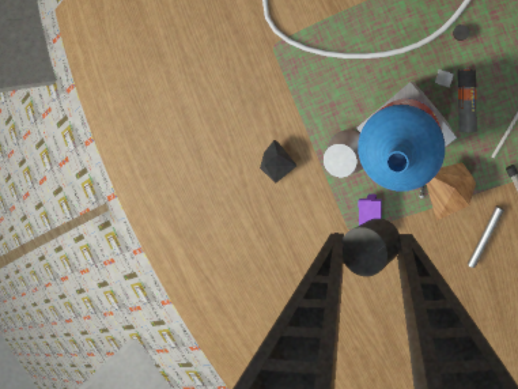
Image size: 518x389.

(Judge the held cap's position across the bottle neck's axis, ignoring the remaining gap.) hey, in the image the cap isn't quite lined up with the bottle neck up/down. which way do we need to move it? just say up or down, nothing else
up

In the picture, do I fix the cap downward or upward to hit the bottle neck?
Fix it upward in the picture.

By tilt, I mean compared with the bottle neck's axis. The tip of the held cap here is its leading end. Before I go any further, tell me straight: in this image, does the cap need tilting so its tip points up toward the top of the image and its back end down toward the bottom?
Yes

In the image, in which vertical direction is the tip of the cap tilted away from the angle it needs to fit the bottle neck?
Down

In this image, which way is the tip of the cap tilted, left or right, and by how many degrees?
Right, 14.2 degrees

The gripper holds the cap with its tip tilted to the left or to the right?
The tip is tilted to the right.

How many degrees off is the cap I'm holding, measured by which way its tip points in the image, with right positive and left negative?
14.2°
